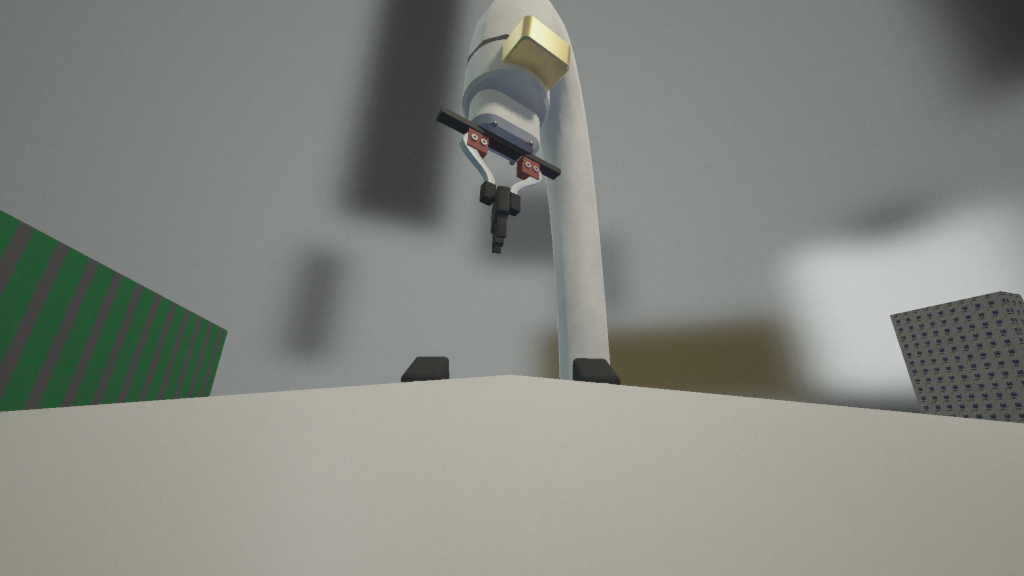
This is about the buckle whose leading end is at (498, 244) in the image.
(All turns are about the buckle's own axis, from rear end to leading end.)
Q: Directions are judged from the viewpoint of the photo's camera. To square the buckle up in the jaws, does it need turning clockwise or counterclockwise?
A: clockwise
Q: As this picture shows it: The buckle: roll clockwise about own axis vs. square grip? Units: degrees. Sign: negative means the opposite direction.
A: -24
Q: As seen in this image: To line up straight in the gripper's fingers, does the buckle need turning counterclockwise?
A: no
